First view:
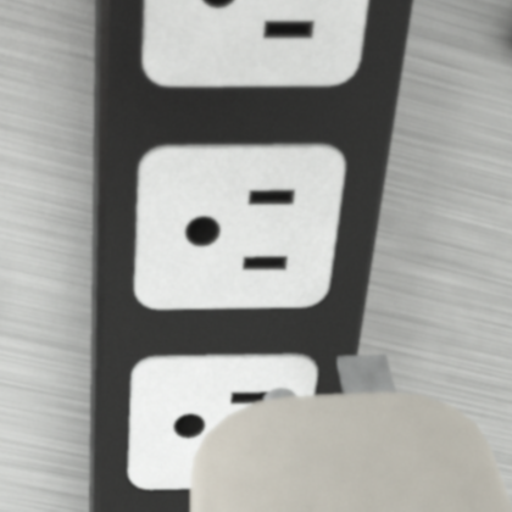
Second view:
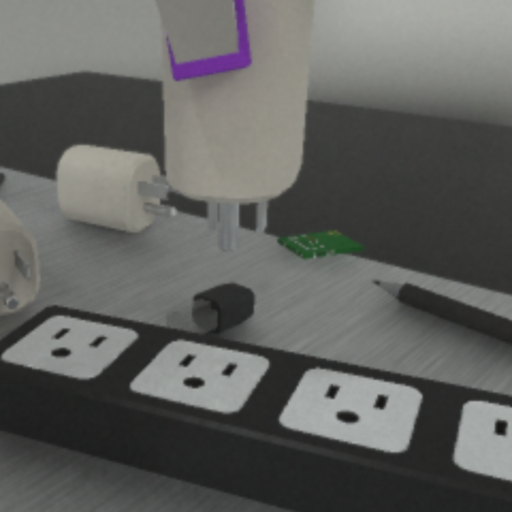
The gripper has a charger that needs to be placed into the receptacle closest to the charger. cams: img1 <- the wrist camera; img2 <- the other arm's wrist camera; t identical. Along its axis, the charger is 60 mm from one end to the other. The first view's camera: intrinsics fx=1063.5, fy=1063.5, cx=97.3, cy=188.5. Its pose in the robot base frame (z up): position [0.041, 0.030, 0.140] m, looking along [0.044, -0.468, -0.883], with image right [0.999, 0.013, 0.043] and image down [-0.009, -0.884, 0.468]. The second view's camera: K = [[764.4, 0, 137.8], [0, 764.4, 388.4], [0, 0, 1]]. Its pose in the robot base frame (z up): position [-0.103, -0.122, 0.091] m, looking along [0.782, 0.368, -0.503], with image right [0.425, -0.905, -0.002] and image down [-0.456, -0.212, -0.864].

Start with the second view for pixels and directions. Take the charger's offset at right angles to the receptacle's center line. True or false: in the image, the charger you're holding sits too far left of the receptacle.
False
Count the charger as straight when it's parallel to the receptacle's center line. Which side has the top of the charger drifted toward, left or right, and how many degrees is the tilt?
Left, 2°
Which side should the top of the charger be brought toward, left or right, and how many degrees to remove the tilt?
Right, 2°
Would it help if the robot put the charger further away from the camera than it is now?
No
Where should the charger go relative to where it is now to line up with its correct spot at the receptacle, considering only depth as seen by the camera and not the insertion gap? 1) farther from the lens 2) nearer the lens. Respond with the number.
2
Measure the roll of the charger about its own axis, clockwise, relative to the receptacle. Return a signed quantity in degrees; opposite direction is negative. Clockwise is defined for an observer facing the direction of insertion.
-7
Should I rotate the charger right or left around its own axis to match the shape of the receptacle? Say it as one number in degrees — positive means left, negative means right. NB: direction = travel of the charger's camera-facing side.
7
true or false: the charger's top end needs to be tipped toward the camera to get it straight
false
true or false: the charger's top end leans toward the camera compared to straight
true
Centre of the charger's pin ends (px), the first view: (323, 397)
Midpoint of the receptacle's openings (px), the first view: (237, 231)
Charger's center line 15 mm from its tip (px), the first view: (336, 473)
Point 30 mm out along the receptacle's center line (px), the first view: (271, 337)
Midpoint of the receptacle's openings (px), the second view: (201, 372)
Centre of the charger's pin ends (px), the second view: (233, 237)
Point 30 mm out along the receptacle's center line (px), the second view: (206, 271)
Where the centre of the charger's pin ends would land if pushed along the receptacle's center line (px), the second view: (225, 366)
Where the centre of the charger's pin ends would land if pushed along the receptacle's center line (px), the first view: (272, 254)
